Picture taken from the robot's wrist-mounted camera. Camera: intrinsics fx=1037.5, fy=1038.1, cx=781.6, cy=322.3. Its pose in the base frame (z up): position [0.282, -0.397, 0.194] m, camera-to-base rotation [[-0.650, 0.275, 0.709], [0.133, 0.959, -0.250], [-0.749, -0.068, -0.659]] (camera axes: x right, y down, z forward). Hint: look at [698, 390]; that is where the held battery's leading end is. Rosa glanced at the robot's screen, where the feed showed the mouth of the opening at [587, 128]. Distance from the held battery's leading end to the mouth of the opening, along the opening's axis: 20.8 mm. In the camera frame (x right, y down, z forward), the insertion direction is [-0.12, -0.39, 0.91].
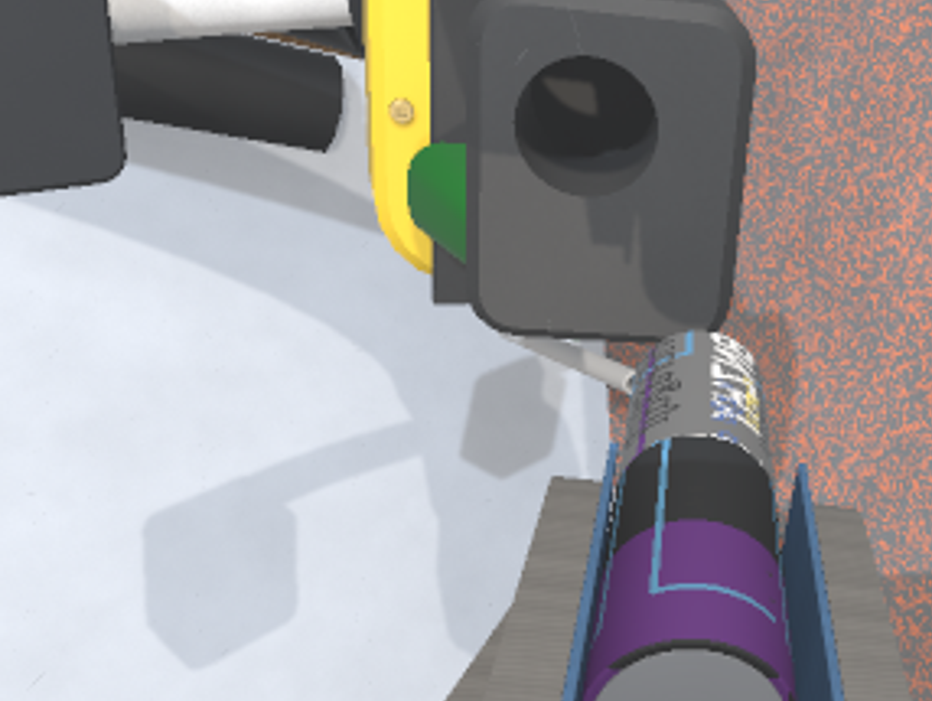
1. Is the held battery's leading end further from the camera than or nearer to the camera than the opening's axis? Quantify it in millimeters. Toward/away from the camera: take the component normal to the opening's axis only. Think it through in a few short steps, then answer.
Leading end at [698, 390], opening at [587, 128]
Gap along the axis ≈ 20.8 mm
Pushed straight in, it lands at [690, 317]
Its miss has a component of 186.3 px further from the camera
Scale that way ≈ 7.85 px/mm
Offset = 186.3 / 7.85 = 23.7 mm
So: 23.7 mm further

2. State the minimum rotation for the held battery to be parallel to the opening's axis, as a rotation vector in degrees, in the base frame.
[-2, -3, 1]

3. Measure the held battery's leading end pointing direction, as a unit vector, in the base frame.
[0.59, -0.60, -0.54]

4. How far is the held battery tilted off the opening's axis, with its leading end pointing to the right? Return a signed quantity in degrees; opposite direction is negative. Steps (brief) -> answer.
Leading end at [698, 390]
30 mm back along its center line: [693, 550]
If it were straight, that would be at [716, 552]
The difference has a component of 22.2 px to the left
At about 12.15 px/mm, that's 22.2 / 12.15 = 1.8 mm
Its rear end leans asin(1.8 / 30) = 3° that way, so its leading end points to the right
So: +3

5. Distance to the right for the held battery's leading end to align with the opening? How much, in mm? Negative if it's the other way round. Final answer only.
-12.8

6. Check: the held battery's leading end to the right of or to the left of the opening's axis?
right

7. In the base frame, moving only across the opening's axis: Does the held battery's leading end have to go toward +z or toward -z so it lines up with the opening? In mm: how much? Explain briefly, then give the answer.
Move to the right ≈ -12.8 mm, along [-0.54, 0.11, -0.83]
Move further from the camera ≈ -23.7 mm, along [0.56, 0.78, -0.27]
z: -12.8 × -0.83 + -23.7 × -0.27 = 17.0 mm
So: 17.0 mm +z
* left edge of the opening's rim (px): [514, 125]
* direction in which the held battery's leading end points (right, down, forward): [-0.06, -0.38, 0.92]
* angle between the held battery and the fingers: 0°
